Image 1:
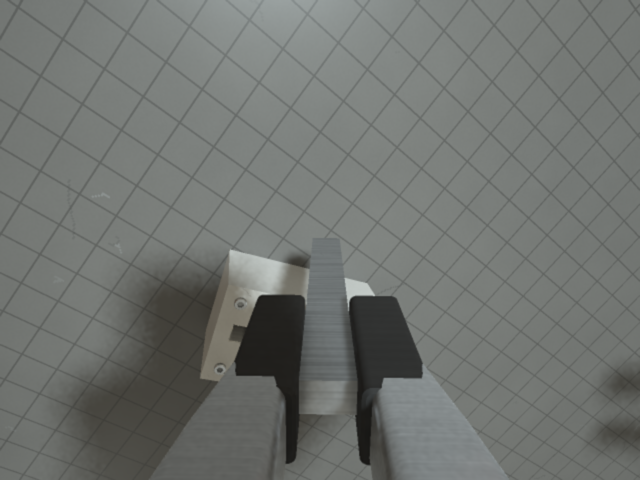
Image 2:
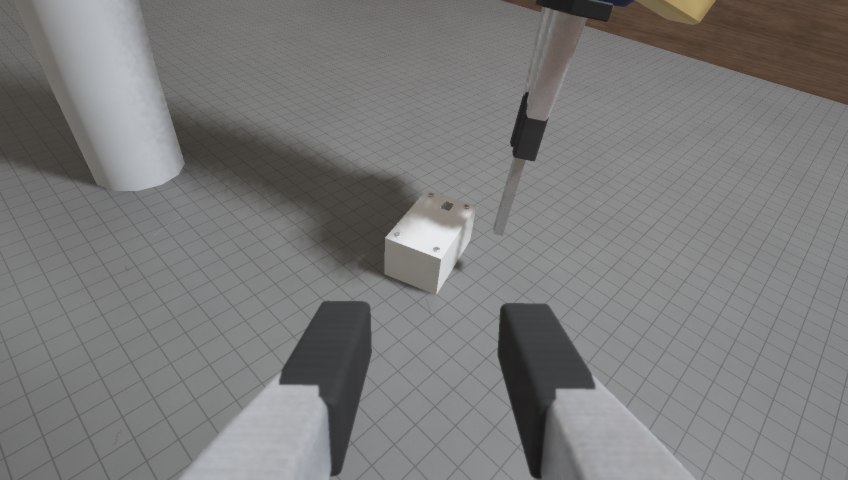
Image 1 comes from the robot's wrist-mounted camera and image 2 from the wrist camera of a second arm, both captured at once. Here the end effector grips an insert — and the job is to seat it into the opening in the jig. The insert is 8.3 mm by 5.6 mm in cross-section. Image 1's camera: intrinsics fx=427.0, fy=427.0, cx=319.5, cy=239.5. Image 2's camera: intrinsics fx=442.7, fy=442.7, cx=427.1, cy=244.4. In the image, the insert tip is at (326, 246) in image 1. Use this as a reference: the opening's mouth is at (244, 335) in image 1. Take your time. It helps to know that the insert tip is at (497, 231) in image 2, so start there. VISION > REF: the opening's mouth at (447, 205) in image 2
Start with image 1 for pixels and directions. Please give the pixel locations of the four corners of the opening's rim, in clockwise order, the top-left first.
(233, 324), (259, 330), (254, 345), (228, 340)
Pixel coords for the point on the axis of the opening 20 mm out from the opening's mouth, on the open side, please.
(245, 372)
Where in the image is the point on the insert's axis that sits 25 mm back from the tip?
(326, 275)
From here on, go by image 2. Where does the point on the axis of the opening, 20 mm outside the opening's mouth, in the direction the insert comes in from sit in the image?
(450, 180)
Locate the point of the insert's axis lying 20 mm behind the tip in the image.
(506, 202)
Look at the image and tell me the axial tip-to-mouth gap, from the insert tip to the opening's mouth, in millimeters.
5
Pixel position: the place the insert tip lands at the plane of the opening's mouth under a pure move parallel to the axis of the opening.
(496, 238)
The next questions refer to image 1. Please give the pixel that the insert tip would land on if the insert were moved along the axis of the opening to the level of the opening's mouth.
(323, 241)
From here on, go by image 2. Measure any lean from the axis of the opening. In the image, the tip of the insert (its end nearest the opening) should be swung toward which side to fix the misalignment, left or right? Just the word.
right
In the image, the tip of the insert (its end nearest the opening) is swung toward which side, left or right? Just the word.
left
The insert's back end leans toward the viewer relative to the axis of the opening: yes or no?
No
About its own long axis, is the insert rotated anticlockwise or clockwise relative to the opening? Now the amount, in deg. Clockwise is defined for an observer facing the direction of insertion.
18 degrees anticlockwise
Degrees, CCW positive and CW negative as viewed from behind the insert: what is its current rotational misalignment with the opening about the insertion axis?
18°
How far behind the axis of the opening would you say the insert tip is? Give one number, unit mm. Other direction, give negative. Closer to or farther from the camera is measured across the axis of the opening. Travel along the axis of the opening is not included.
-24
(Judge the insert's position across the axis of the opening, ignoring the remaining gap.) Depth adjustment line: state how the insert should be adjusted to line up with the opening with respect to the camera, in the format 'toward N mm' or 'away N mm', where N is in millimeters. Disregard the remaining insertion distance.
away 24 mm
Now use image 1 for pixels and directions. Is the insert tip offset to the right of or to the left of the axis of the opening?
Right
